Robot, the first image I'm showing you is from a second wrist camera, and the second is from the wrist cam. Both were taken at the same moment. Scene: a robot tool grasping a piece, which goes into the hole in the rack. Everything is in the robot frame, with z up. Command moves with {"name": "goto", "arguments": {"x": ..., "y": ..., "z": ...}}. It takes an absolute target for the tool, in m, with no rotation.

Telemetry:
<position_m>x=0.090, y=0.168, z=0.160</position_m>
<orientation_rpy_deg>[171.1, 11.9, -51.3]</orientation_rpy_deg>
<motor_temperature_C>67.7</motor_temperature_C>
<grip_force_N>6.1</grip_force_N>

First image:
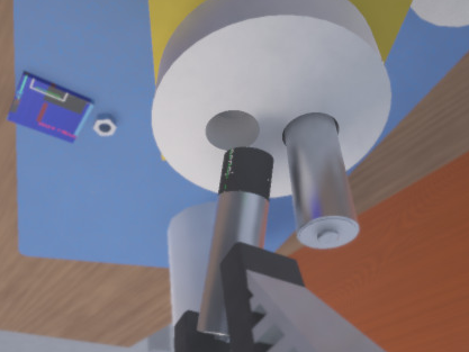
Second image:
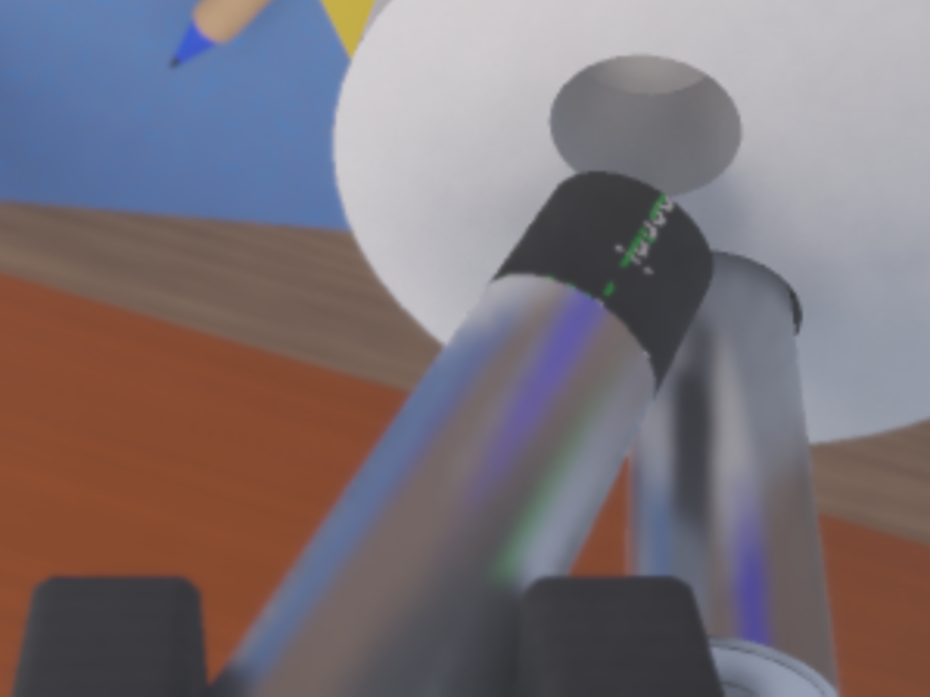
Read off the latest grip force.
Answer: 6.1 N

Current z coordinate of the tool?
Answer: 0.160 m
